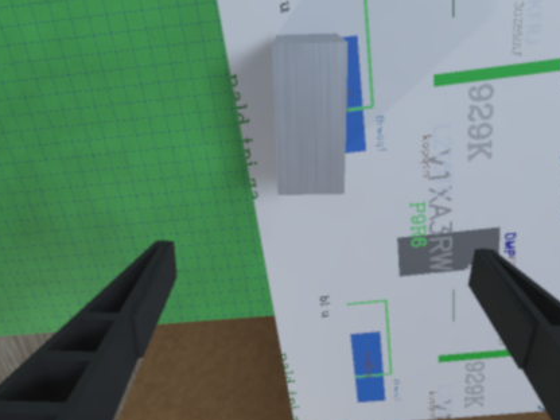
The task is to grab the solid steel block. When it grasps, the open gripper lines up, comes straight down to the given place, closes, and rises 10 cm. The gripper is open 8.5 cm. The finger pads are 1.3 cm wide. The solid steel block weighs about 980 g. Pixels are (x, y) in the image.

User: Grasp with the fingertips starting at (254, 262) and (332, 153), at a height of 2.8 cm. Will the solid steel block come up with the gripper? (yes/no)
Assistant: no
